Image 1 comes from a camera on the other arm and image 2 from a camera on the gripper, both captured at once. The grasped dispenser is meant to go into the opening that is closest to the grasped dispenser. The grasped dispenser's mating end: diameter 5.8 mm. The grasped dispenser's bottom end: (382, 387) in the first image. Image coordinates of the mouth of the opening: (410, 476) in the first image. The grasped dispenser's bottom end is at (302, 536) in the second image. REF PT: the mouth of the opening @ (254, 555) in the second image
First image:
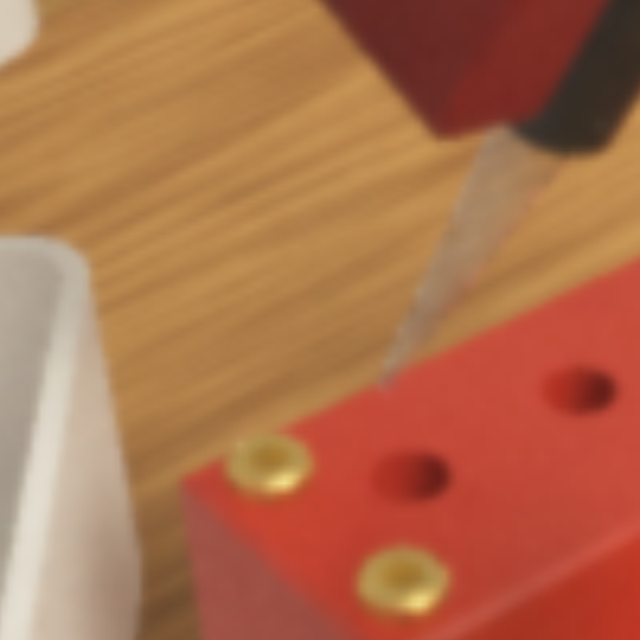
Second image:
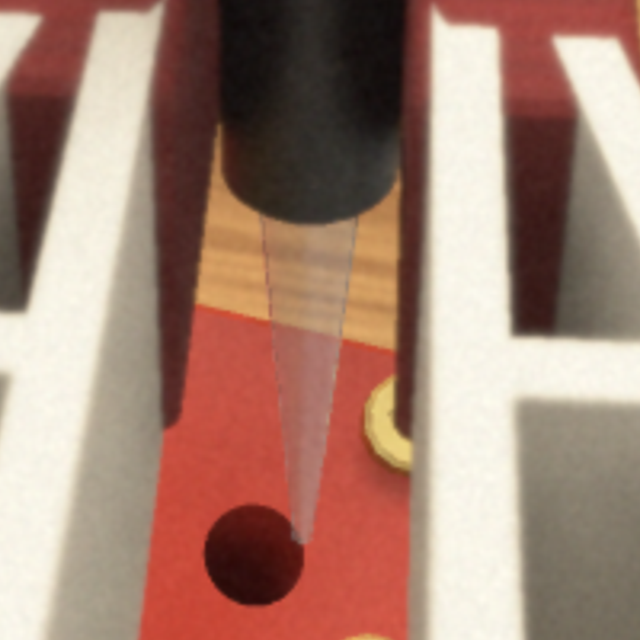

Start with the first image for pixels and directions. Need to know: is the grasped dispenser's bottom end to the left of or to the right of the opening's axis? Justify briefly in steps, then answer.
Tip at (382, 387), opening at (410, 476)
Gap along the axis ≈ 9.3 mm
Pushed straight in, it lands at (389, 480)
Its miss has a component of 21.7 px to the left
Scale that way ≈ 12.56 px/mm
Offset = 21.7 / 12.56 = 1.7 mm
So: Left

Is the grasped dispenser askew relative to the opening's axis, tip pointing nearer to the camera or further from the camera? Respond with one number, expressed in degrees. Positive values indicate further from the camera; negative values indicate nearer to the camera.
13

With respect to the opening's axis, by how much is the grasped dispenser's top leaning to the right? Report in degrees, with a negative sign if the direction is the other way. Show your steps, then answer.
Tip at (382, 387)
30 mm back along its center line: (548, 110)
If it were straight, that would be at (356, 31)
The difference has a component of 184.4 px to the right
At about 15.0 px/mm, that's 184.4 / 15.0 = 12.3 mm
Its top leans asin(12.3 / 30) = 24° that way, so its tip points to the left
So: 24
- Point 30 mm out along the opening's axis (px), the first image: (390, 148)
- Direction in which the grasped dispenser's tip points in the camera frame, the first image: [-0.39, 0.57, 0.73]
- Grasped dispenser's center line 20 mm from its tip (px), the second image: (307, 304)
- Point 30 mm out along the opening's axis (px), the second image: (344, 426)
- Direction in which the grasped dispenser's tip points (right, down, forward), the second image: [-0.01, 0.80, 0.61]
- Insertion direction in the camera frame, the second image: [-0.18, 0.45, 0.88]
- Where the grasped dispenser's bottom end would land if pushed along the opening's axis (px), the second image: (276, 570)

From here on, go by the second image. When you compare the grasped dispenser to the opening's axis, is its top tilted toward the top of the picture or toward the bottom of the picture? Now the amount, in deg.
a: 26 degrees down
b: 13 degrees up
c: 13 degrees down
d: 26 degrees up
d

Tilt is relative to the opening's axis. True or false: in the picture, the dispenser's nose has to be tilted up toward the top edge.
True
